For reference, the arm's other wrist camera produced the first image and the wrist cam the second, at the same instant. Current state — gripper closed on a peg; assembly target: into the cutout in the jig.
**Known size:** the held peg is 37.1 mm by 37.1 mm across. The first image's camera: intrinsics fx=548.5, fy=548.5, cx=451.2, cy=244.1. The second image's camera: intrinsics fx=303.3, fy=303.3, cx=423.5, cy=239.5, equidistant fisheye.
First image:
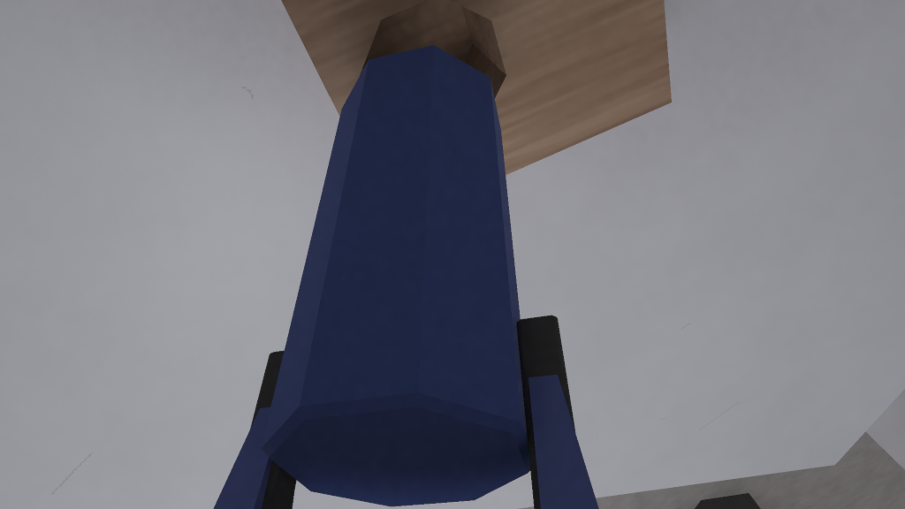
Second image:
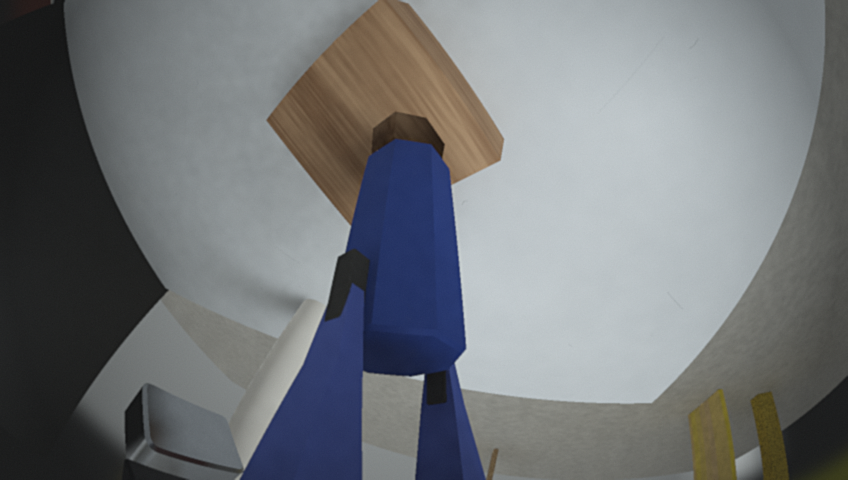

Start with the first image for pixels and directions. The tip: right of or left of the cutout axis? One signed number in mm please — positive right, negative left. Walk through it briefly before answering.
Tip at (423, 116), cutout at (435, 76)
Gap along the axis ≈ 16.9 mm
Pushed straight in, it lands at (410, 93)
Its miss has a component of 25.6 px left
Scale that way ≈ 3.57 px/mm
Offset = 25.6 / 3.57 = 7.2 mm
Answer: -7.2
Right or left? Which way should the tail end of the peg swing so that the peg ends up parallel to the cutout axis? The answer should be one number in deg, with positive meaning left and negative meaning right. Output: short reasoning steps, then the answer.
Tip at (423, 116)
50 mm back along its center line: (413, 269)
If it were straight, that would be at (481, 220)
The difference has a component of 65.5 px left
At about 5.3 px/mm, that's 65.5 / 5.3 = 12.4 mm
Its tail end leans asin(12.4 / 50) = 14° that way, so its tip points right
Answer: -14
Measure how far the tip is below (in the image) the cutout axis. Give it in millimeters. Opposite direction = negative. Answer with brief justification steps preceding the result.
Tip at (423, 116), cutout at (435, 76)
Gap along the axis ≈ 16.9 mm
Pushed straight in, it lands at (410, 93)
Its miss has a component of 14.9 px down in the image
Scale that way ≈ 3.58 px/mm
Offset = 14.9 / 3.58 = 4.2 mm
Answer: 4.2
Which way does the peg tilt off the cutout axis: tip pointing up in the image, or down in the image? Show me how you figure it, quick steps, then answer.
Tip at (423, 116)
50 mm back along its center line: (413, 269)
If it were straight, that would be at (481, 220)
The difference has a component of 47.0 px down in the image
At about 4.41 px/mm, that's 47.0 / 4.41 = 10.7 mm
Its tail end leans asin(10.7 / 50) = 12° that way, so its tip points up in the image
Answer: Up
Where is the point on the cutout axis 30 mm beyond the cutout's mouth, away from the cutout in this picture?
(464, 117)
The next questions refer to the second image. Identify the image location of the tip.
(406, 174)
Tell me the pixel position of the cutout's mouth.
(406, 149)
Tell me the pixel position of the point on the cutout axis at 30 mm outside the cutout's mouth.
(383, 173)
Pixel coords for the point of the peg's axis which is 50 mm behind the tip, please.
(401, 257)
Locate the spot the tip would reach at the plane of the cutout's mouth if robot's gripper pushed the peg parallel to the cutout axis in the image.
(417, 160)
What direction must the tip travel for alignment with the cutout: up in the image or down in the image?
Up
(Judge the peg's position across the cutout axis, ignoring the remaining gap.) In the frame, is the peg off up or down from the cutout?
down
